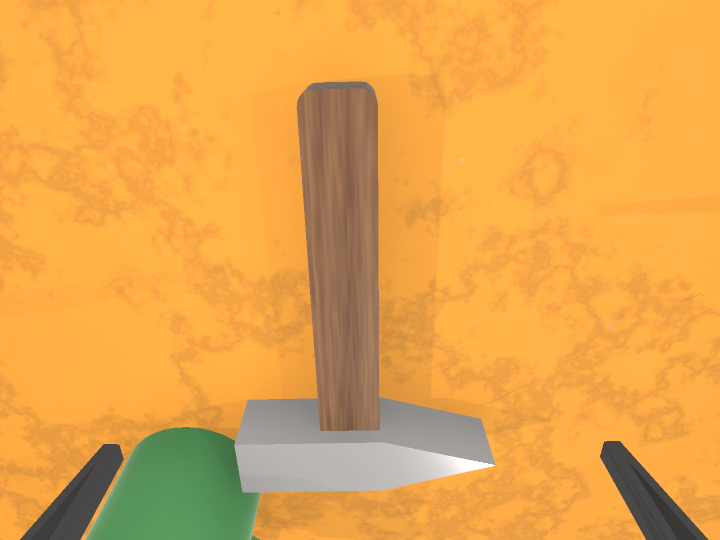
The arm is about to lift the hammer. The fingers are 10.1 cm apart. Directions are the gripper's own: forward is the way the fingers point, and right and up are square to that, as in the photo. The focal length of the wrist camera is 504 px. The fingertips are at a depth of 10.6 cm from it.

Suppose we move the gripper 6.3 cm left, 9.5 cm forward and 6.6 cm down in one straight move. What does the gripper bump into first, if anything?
Nothing
